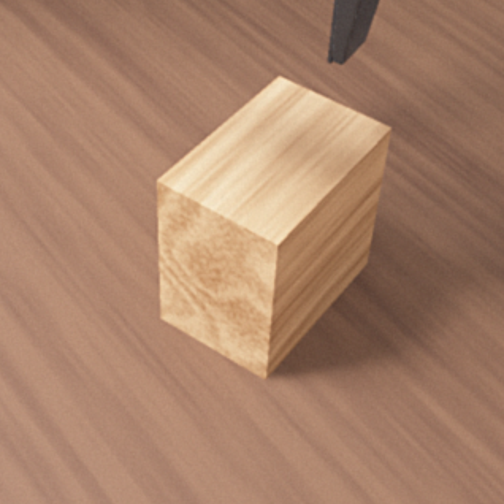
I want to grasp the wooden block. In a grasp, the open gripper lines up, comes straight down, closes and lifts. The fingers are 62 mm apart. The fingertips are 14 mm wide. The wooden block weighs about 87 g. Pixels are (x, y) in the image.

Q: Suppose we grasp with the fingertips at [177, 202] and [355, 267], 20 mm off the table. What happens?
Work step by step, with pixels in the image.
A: Way in: clear.
The fingers overlap it by 39 mm from their tips.
Width at the pads: 42 mm
Once gripped, the pads press on it about 5° from head-on.
Weight: about 87 g
Center of mass: [272, 226], 4 mm horizontally from the middle of where it's gripped
The pads can hold that.
Answer: It's held firmly, and lifts cleanly.
